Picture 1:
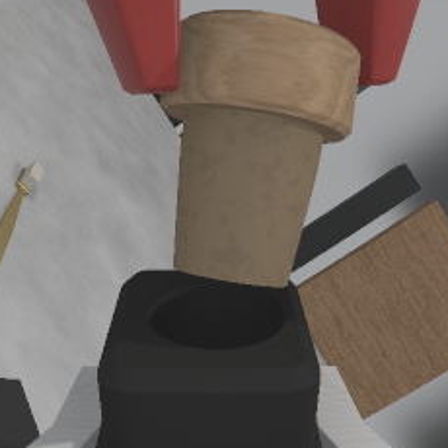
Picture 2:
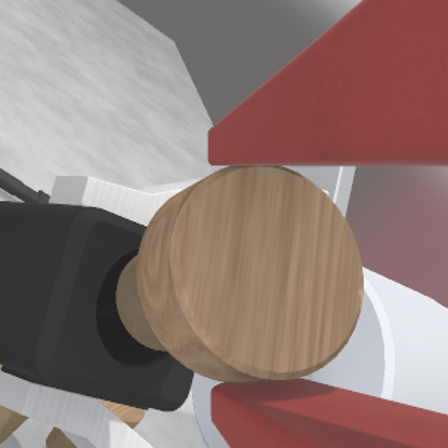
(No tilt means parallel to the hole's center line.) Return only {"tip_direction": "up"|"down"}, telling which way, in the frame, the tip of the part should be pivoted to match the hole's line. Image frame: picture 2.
{"tip_direction": "up"}

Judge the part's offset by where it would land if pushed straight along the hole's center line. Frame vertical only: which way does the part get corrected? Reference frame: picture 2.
Toward the bottom

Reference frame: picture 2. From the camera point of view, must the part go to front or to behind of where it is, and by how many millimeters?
To behind, 1 mm

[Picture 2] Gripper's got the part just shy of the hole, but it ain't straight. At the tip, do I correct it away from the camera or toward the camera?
Toward

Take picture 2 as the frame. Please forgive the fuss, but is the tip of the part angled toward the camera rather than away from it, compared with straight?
No

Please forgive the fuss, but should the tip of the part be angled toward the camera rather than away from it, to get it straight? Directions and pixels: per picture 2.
Yes
